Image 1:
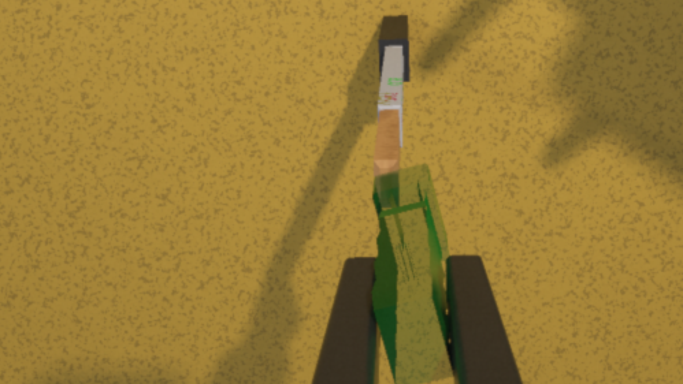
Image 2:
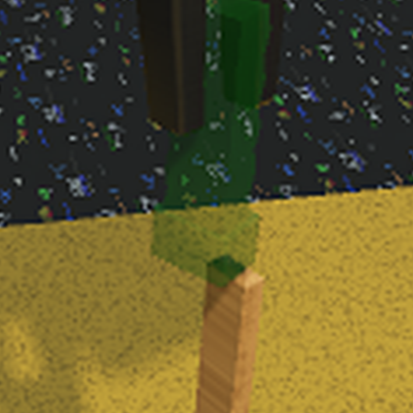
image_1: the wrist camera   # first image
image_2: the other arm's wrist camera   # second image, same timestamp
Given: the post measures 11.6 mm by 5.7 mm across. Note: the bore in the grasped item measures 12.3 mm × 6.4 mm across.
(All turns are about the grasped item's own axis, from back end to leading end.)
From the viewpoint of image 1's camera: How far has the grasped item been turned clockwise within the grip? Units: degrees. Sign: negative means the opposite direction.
-13
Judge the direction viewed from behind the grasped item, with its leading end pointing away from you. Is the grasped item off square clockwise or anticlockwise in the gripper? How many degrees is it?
13 degrees anticlockwise
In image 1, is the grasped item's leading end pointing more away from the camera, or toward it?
away
